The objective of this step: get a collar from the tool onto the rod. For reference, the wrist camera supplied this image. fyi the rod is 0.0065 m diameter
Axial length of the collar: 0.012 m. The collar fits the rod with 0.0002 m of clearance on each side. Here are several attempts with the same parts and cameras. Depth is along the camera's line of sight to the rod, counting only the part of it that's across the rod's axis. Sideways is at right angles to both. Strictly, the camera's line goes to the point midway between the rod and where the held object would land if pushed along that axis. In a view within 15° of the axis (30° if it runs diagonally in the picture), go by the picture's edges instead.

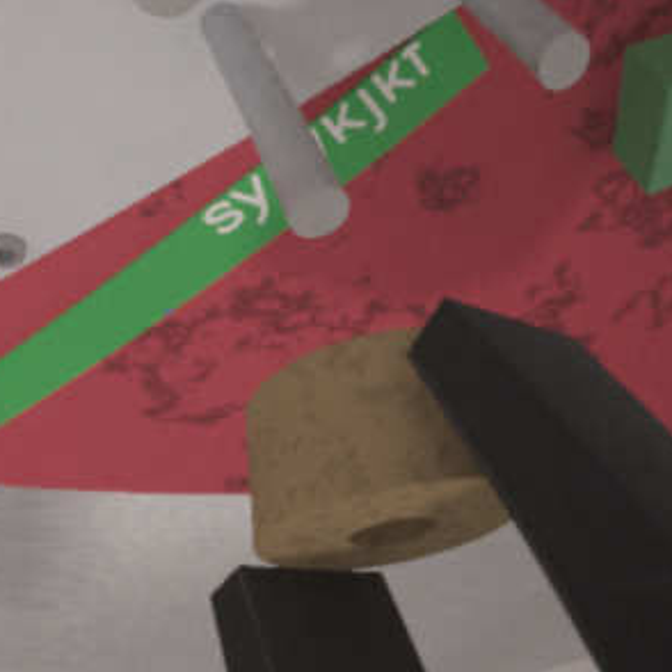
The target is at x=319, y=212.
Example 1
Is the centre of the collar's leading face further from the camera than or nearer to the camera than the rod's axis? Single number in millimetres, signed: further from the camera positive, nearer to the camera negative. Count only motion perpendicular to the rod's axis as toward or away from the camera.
1.0
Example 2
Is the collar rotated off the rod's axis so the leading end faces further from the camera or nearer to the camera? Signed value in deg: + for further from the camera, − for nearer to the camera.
-7
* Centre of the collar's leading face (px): x=373, y=395

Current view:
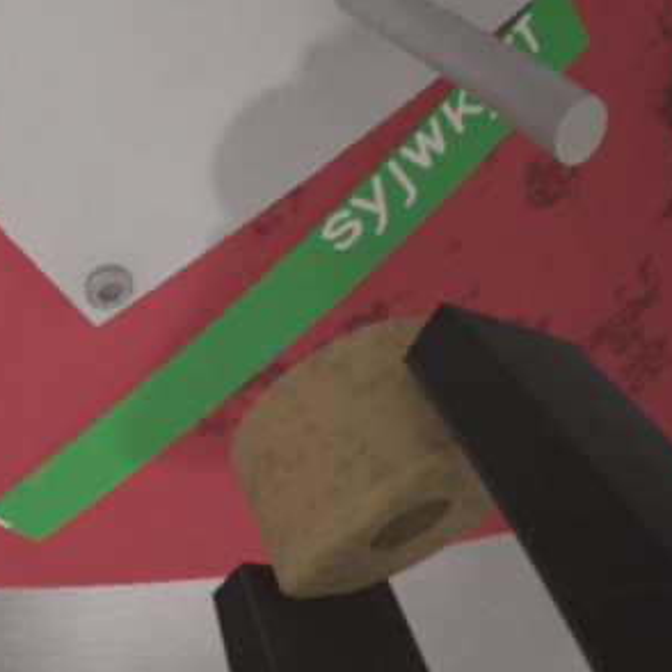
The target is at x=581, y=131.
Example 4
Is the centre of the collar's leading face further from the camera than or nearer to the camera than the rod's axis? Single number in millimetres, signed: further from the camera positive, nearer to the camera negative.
-3.5
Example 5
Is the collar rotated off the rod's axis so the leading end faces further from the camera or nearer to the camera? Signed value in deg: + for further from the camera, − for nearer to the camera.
-8
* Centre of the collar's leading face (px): x=349, y=407

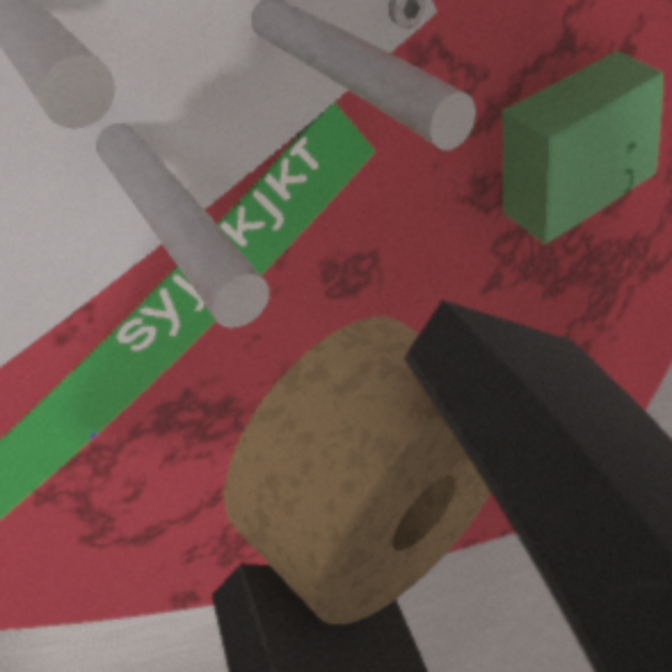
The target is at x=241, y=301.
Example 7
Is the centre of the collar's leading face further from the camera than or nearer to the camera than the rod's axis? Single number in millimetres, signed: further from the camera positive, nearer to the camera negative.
-1.2
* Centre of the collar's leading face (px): x=326, y=432

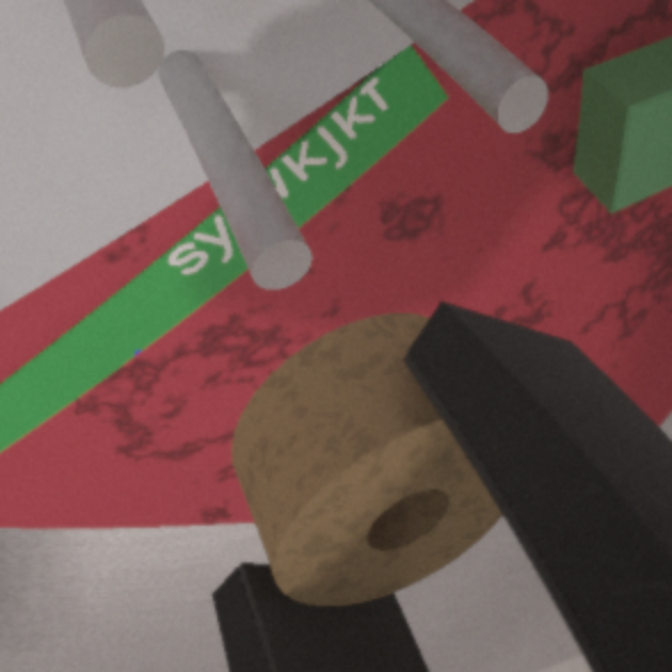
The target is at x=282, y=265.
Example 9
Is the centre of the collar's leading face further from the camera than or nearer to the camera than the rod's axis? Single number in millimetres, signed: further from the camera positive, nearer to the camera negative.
0.0
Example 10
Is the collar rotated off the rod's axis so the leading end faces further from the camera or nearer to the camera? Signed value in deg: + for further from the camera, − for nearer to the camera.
6
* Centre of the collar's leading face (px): x=351, y=415

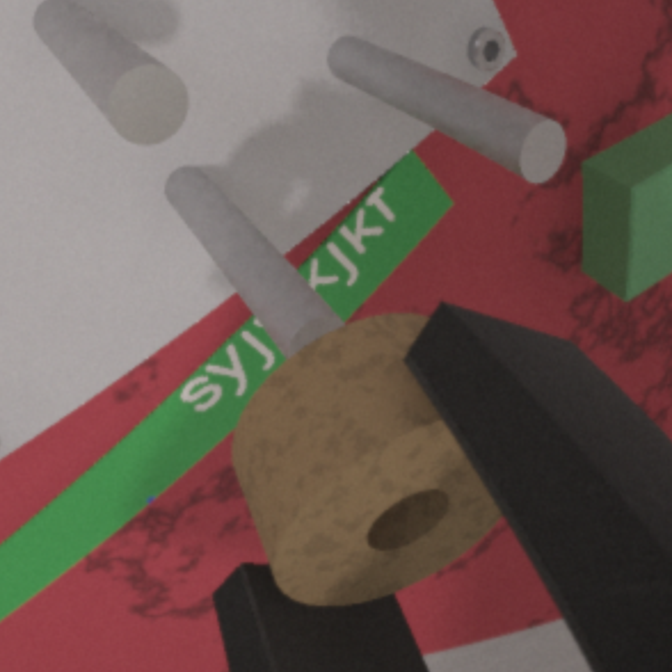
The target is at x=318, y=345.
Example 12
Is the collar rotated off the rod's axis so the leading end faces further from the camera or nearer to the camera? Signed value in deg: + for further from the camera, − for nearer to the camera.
-5
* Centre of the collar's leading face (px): x=351, y=415

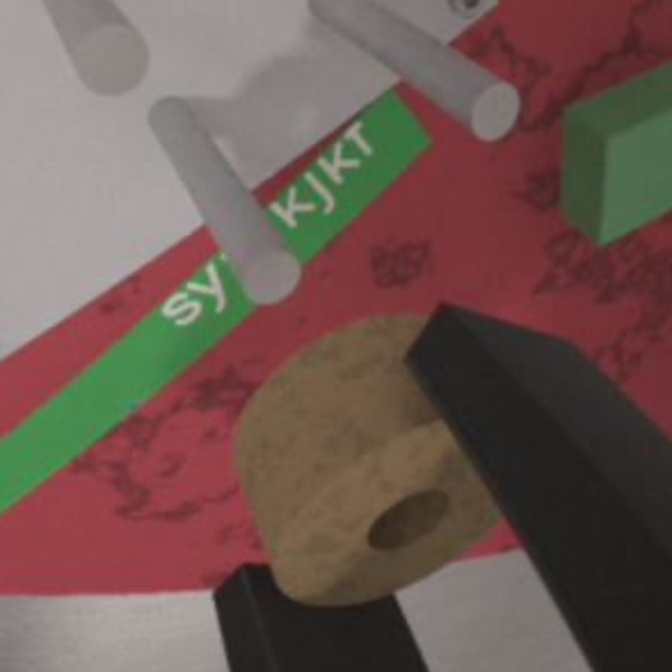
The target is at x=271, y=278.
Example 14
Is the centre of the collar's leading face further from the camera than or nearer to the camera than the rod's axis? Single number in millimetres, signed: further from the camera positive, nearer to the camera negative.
0.0
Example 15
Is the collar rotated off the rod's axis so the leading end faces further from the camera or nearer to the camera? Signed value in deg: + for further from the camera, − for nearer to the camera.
0
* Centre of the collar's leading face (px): x=351, y=415

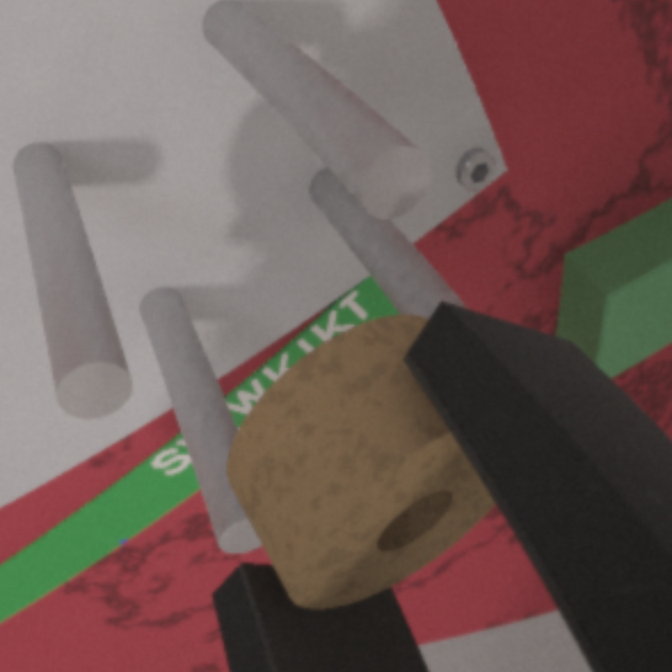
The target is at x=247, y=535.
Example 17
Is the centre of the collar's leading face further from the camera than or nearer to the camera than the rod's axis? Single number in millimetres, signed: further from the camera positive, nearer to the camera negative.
-20.2
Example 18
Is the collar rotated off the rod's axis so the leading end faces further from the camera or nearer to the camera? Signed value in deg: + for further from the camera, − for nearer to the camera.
-7
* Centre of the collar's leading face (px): x=341, y=415
